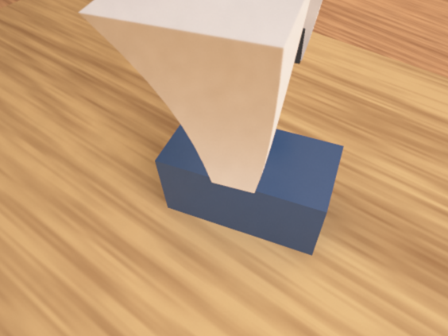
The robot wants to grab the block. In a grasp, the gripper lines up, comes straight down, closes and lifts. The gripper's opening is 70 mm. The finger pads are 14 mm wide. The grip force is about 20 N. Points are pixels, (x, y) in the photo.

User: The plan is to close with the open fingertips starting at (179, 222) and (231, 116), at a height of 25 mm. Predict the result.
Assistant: It's held firmly, and lifts cleanly.
